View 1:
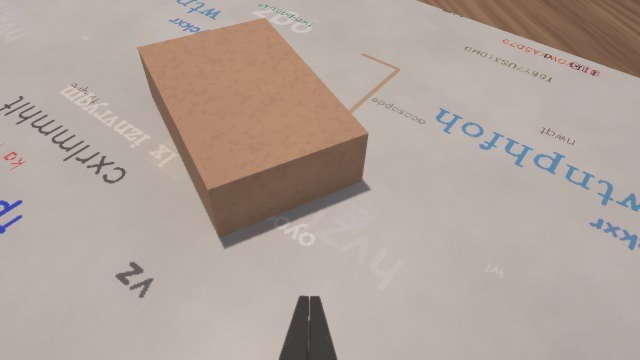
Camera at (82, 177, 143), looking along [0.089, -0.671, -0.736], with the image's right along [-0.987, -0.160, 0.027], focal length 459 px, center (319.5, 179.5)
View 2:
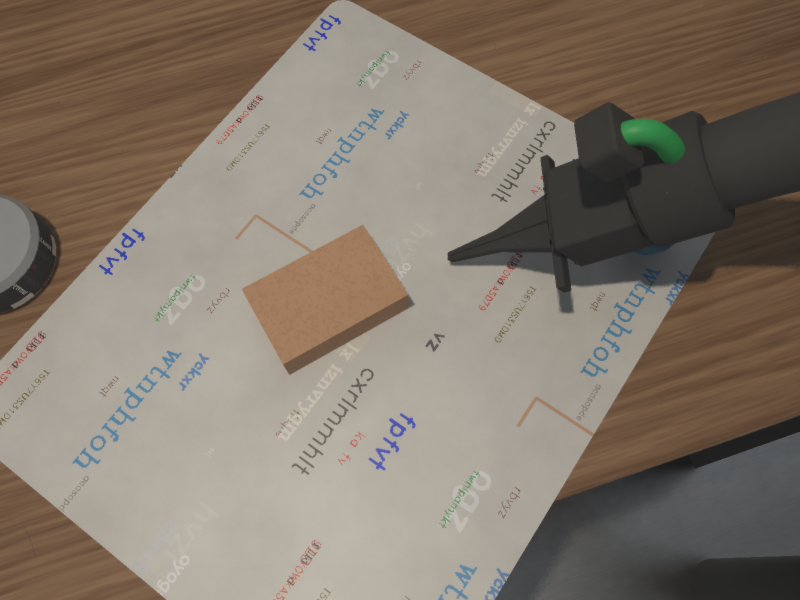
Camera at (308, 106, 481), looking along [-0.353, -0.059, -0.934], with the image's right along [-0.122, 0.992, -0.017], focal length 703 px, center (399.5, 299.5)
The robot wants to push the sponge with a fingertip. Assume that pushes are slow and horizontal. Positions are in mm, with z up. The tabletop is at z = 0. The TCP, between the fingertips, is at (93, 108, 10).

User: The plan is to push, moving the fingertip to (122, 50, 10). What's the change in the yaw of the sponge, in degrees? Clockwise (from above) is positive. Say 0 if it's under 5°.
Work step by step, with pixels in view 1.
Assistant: The push goes from (309, 302) to (261, 162).
In view 1, it goes mostly up.
The center of mass is at (245, 111). Projected to the push's height, it's at (245, 118).
The push's line passes through the center of mass.
Pushing up, through the center of mass, slides it with almost no turn.
Answer: 0

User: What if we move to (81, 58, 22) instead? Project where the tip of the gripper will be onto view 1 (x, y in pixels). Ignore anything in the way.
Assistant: (363, 168)

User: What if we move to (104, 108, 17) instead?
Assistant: (272, 286)

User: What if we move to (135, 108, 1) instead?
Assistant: (186, 296)

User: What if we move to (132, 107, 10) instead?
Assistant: (189, 282)

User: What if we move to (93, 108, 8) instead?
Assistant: (309, 306)
